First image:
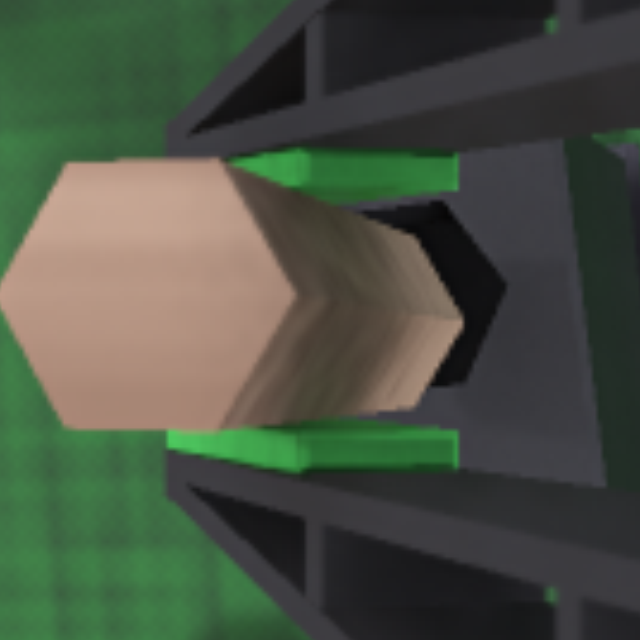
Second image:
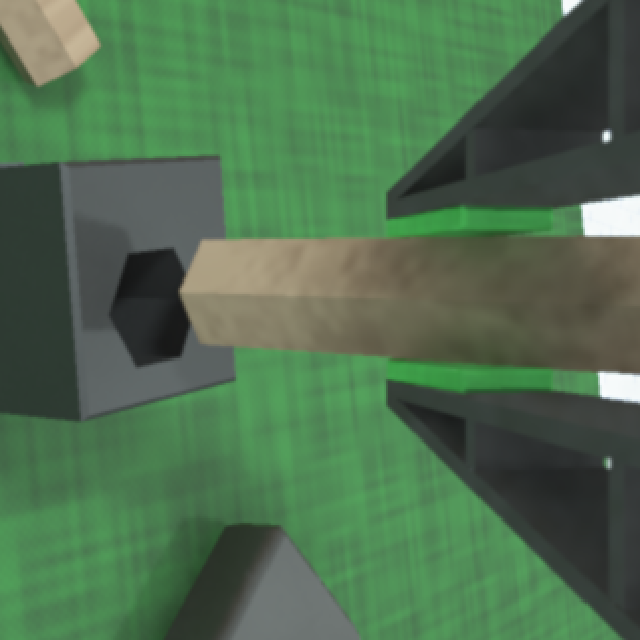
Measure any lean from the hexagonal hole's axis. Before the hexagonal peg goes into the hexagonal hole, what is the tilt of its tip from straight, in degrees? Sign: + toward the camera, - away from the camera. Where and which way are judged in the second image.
-4°
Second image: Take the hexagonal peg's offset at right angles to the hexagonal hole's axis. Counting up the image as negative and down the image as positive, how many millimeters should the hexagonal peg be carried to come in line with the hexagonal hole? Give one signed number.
+2.2 mm
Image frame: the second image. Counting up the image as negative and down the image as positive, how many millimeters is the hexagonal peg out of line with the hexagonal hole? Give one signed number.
-2.2 mm
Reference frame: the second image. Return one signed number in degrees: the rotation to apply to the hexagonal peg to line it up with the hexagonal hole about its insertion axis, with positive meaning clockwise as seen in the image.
-7
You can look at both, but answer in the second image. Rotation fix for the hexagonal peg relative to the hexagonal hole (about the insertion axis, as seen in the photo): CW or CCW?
CCW
